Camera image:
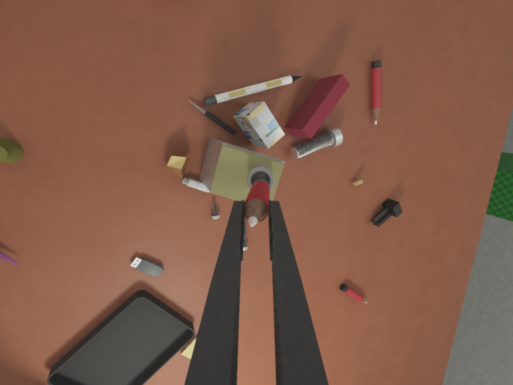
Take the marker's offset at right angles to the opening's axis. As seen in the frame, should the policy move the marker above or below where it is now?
Above
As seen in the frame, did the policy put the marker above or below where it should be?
Below
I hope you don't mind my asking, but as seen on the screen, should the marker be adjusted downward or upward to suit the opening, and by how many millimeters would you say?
Upward, 3.4 mm
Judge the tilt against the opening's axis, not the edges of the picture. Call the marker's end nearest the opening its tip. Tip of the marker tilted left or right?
Right
